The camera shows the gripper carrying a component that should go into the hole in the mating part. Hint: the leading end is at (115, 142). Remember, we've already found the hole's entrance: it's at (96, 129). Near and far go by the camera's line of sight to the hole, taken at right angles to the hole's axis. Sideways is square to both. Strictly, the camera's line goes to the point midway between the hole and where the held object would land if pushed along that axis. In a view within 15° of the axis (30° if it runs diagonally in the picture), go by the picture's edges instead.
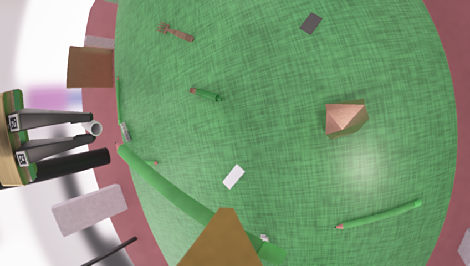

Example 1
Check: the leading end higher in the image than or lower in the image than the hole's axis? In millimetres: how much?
Lower, 1.8 mm

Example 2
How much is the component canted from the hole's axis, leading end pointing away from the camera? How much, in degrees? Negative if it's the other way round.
-9

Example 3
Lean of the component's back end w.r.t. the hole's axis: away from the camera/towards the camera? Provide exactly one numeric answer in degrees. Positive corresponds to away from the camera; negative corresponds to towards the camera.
9

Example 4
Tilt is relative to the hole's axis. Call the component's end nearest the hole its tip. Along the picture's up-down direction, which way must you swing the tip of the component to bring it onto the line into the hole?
Downward

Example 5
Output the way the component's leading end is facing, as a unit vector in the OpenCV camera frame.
[-0.85, -0.38, 0.35]

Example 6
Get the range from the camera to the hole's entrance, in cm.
19.1 cm

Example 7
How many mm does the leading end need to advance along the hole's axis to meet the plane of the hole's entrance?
Unclear from this far: roughly 56 to 76 mm. A closer look would help.

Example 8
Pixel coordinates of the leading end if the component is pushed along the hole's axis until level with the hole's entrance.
(94, 129)

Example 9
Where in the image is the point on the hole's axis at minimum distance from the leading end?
(118, 141)
